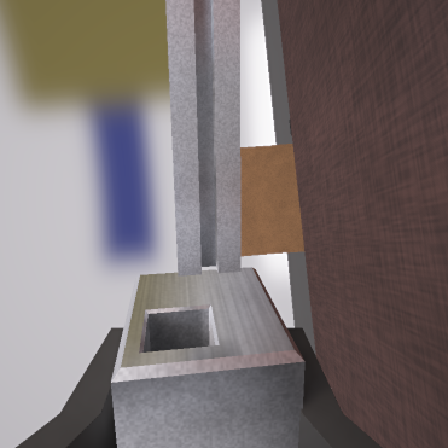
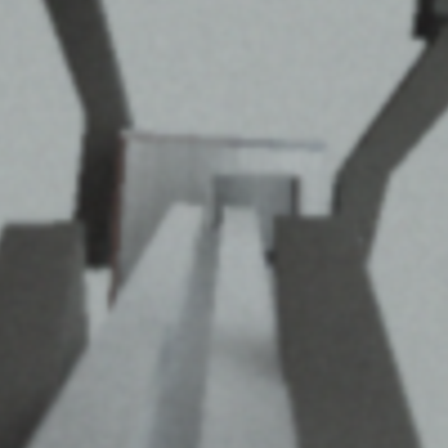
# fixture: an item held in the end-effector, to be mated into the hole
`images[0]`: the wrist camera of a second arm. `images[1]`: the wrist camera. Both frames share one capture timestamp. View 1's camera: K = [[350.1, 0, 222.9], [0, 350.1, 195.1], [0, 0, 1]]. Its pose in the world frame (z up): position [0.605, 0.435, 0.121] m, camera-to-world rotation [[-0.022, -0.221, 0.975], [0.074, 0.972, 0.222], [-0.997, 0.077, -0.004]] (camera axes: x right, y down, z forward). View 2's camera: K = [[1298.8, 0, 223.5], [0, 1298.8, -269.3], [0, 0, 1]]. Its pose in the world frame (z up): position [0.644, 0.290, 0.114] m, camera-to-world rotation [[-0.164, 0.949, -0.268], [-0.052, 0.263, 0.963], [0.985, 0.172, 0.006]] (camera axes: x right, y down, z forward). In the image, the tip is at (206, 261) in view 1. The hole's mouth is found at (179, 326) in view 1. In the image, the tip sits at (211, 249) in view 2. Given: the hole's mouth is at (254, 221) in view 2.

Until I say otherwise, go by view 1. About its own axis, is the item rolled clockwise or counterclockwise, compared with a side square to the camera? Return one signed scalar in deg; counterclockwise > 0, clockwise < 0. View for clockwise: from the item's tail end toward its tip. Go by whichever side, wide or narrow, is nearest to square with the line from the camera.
5
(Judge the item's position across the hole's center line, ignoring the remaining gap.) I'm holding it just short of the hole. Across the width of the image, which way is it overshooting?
To the right.
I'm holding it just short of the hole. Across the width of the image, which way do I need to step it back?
To the left.
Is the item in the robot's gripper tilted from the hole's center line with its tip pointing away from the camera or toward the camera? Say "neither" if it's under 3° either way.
neither
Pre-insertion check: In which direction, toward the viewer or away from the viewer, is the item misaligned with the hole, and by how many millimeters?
Away from the viewer, 2.9 mm
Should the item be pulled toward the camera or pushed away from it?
pulled
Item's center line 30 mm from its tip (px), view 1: (202, 78)
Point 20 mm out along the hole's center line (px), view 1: (173, 212)
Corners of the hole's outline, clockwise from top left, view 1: (148, 311), (208, 306), (215, 343), (142, 350)
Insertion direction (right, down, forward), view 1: [0.01, 0.98, 0.22]
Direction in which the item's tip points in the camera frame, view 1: [0.01, 0.98, 0.22]
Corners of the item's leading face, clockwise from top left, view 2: (173, 204), (254, 208), (251, 296), (168, 292)
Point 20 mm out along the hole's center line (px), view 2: (257, 236)
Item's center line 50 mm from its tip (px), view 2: (201, 315)
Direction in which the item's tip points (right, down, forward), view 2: [0.01, 0.27, 0.96]
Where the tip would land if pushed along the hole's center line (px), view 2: (213, 241)
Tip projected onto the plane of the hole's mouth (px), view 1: (208, 314)
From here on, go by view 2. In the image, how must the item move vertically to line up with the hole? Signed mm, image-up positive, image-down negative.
+2.4 mm
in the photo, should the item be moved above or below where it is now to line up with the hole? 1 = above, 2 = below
1
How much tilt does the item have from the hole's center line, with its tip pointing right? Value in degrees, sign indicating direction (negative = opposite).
0
